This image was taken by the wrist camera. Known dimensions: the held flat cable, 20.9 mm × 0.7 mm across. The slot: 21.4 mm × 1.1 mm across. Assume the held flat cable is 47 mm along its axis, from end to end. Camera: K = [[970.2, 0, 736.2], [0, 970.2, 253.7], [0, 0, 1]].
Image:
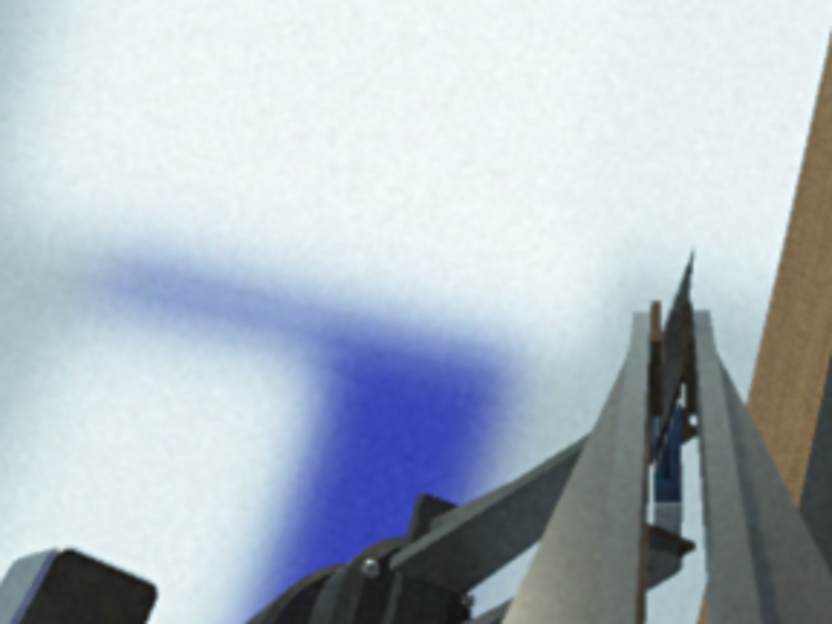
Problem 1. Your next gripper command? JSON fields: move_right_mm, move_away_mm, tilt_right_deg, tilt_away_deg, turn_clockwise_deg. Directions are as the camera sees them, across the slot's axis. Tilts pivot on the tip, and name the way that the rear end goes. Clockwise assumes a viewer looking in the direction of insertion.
{"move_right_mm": 0.0, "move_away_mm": -0.1, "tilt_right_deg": -3, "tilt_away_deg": 1, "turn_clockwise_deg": -16}

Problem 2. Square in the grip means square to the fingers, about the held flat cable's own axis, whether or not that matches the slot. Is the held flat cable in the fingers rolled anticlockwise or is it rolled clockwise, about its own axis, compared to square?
Clockwise

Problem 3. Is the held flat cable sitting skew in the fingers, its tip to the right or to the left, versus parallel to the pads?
Left
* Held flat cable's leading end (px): (667, 433)
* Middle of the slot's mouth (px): (667, 437)
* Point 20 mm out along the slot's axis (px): (667, 377)
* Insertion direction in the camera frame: [-0.05, 0.74, 0.67]
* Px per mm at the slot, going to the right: 4.6
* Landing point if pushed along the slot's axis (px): (667, 437)
